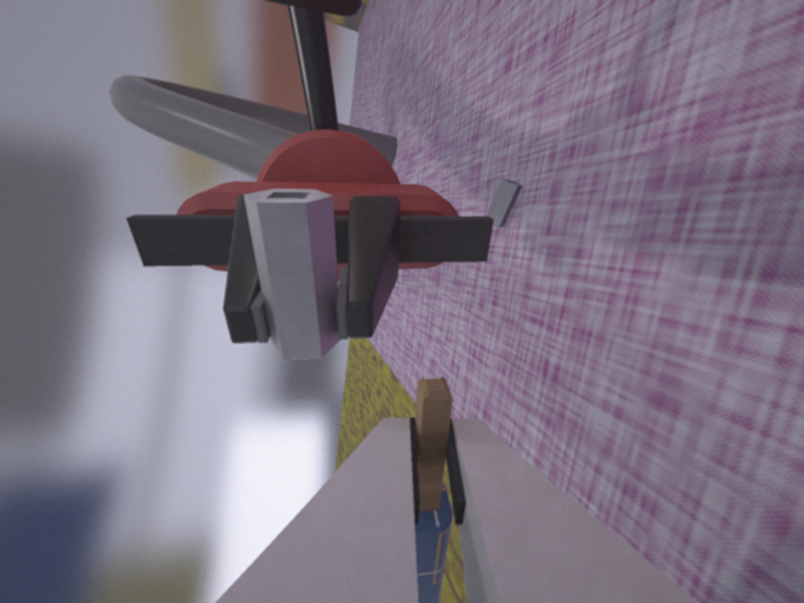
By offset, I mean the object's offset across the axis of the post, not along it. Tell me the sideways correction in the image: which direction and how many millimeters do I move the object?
Right, 27.1 mm
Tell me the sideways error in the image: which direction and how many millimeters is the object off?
Left, 27.1 mm
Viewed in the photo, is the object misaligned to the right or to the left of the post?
Left
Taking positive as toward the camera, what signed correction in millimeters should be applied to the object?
+14.7 mm
